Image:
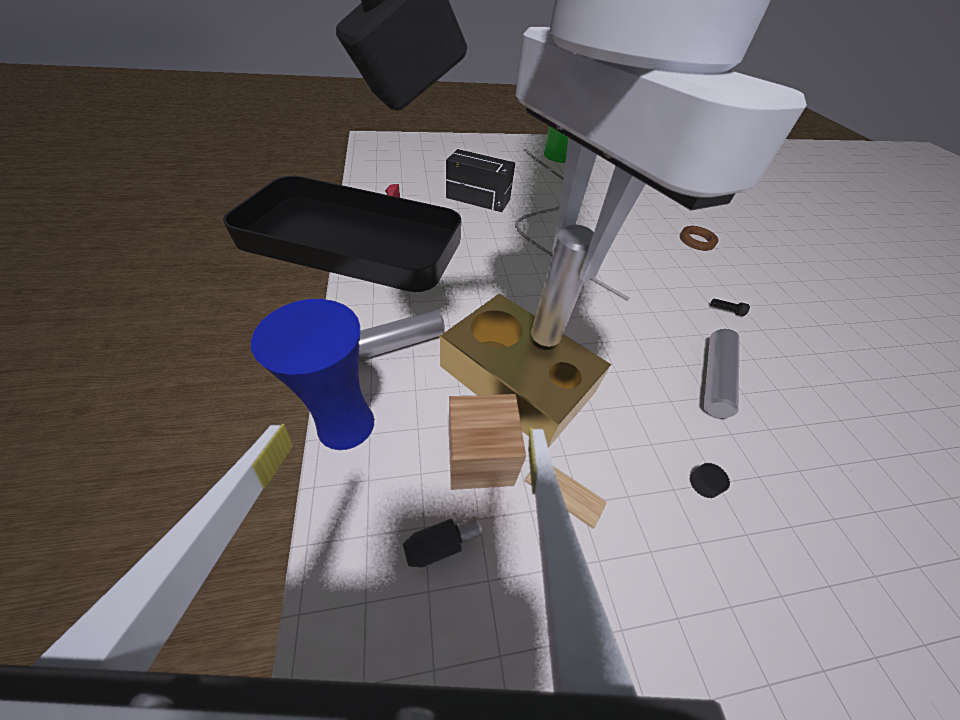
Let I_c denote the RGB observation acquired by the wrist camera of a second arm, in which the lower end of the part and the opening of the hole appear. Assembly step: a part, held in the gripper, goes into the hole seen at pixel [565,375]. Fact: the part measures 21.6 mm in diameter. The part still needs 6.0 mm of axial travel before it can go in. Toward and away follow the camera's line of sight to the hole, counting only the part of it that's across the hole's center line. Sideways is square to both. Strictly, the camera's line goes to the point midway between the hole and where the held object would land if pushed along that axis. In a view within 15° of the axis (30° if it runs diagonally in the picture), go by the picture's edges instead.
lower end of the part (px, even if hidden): (545, 335)
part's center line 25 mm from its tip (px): (553, 311)
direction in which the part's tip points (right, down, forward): [-0.06, 0.58, 0.81]
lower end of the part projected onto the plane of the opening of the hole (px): (544, 341)
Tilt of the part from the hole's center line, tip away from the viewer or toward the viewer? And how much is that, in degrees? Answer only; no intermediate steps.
4 degrees away
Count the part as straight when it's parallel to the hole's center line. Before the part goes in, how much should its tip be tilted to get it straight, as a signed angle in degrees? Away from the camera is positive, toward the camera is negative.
-4°
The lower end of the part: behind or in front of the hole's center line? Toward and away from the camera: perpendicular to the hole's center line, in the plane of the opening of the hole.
behind
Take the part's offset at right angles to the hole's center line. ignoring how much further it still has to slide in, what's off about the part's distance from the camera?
it's too far
